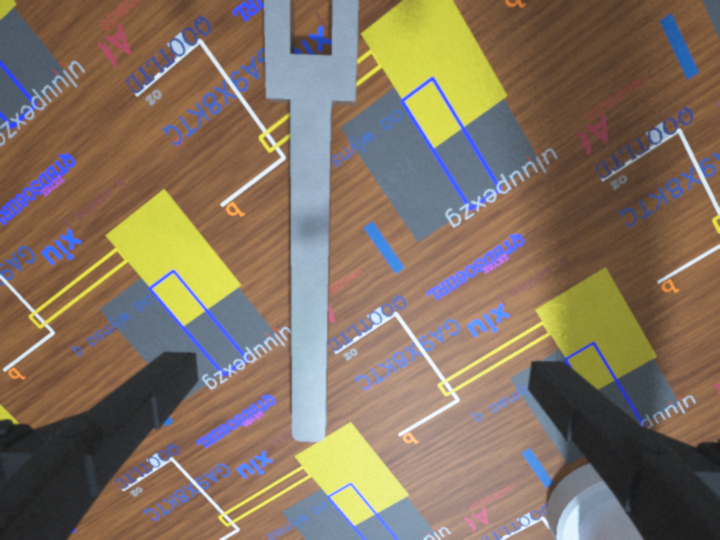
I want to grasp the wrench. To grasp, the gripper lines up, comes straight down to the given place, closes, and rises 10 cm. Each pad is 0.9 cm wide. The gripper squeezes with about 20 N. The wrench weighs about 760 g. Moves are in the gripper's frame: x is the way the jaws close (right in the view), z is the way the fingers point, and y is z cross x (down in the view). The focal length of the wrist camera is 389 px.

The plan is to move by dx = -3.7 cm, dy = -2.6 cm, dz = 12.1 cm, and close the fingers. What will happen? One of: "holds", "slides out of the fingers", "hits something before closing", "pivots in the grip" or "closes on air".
closes on air

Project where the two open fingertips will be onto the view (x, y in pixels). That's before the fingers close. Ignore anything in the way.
(218, 225) and (387, 228)

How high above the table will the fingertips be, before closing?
2.3 cm

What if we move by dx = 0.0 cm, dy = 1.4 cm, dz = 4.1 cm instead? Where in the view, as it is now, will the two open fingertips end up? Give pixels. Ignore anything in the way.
(242, 349) and (484, 355)

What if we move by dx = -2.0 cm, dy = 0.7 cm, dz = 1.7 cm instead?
(161, 360) and (447, 367)
